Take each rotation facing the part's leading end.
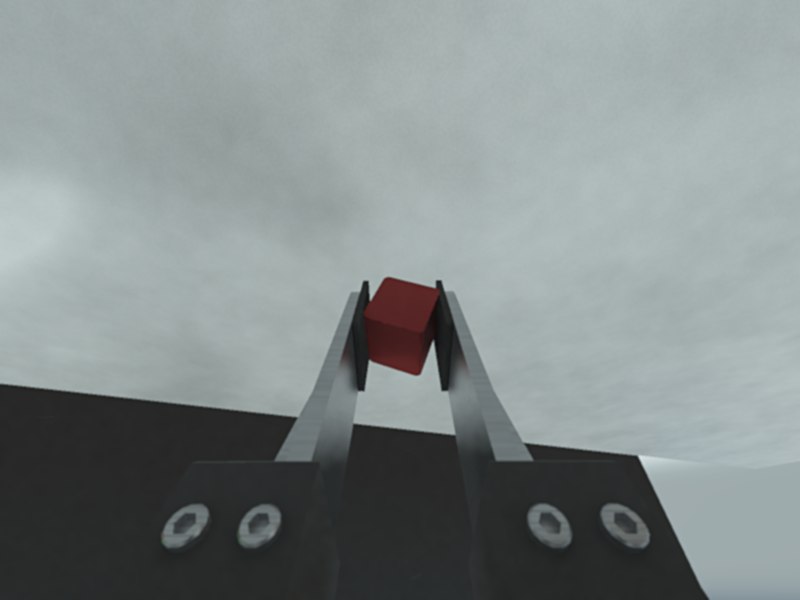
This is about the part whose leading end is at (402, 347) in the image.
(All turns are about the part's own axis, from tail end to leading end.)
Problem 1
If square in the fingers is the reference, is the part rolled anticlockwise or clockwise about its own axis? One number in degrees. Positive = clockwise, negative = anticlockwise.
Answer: -20

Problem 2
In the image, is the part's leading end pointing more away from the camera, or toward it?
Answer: away
